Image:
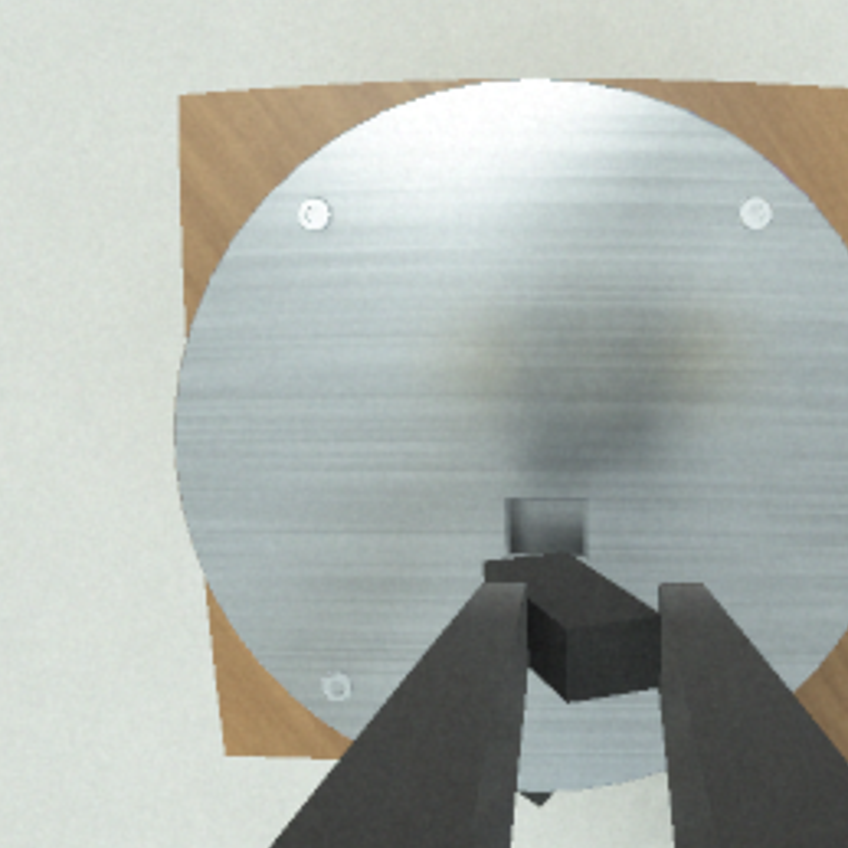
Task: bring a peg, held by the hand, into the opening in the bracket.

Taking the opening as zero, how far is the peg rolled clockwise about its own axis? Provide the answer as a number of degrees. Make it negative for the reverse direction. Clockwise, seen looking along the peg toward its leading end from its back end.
0
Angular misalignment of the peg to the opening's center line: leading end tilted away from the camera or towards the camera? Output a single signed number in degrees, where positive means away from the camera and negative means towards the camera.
6
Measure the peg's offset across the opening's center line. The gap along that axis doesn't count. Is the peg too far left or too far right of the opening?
left
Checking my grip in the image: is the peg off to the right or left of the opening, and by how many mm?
Left, 1.7 mm
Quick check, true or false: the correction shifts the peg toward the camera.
False
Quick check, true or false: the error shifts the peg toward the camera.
True
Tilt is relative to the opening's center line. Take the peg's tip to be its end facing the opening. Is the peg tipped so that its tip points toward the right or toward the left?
Its tip points toward the left.
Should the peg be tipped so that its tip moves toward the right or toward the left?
Its tip should move toward the right.
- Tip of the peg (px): [526, 587]
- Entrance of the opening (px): [546, 529]
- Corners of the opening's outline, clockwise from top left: [508, 501], [585, 501], [584, 557], [509, 556]
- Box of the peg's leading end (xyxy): [483, 551, 567, 624]
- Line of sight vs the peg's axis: 25°
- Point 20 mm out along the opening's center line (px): [541, 569]
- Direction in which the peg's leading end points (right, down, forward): [-0.38, -0.25, 0.89]
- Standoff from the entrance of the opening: 3.41 cm
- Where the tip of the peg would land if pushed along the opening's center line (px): [537, 515]
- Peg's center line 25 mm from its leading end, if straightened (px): [514, 663]
